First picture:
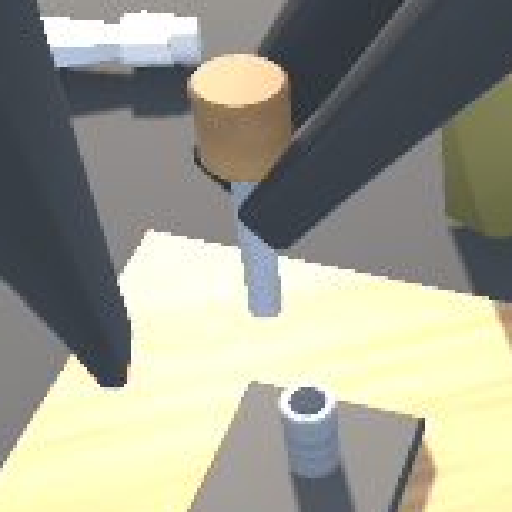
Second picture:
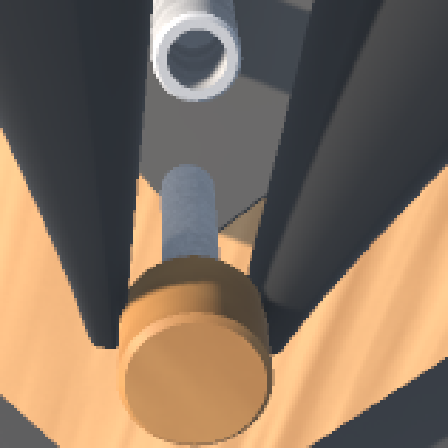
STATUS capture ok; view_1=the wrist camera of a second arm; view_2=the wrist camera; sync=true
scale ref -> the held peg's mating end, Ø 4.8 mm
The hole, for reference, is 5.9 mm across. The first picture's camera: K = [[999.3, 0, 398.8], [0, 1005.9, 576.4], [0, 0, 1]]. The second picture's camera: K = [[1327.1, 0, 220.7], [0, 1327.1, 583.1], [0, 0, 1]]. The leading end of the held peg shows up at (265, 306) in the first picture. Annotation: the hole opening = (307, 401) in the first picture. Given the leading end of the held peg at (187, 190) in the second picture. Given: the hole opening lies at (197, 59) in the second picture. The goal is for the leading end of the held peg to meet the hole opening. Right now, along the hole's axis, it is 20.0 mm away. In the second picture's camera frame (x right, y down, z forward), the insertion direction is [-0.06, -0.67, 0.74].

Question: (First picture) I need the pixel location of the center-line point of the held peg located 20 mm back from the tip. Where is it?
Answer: (249, 176)
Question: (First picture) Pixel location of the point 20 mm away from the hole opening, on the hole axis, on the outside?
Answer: (296, 302)
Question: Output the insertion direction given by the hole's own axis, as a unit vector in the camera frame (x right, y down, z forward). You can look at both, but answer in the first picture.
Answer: [0.00, 0.53, 0.85]
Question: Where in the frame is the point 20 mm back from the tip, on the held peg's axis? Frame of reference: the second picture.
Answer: (192, 301)
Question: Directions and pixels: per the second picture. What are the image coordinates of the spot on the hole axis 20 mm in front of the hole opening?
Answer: (206, 148)
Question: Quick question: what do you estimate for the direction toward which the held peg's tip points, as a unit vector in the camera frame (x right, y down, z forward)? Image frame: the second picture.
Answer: [-0.04, -0.65, 0.76]
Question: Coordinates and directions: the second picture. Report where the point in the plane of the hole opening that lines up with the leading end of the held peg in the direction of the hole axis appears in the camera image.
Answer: (180, 99)
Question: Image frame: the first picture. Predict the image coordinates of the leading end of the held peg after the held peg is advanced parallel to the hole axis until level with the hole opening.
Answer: (280, 405)
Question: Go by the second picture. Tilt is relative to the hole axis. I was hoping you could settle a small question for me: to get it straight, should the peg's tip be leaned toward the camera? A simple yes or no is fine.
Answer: Yes
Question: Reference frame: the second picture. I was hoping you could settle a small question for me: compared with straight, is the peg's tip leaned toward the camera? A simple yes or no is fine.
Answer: No
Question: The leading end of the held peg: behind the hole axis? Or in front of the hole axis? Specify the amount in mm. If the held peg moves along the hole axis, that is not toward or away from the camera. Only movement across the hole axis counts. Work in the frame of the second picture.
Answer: 4 mm behind
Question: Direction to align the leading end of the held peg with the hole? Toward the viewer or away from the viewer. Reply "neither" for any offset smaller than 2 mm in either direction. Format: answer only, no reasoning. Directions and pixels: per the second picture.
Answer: toward
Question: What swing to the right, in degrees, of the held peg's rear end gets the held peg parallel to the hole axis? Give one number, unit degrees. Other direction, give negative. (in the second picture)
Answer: 1
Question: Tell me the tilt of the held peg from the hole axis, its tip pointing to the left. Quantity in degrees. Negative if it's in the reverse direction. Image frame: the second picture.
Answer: -1
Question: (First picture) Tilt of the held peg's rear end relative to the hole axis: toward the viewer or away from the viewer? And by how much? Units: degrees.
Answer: 2 degrees away
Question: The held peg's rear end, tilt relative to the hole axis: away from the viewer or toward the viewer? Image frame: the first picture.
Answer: away
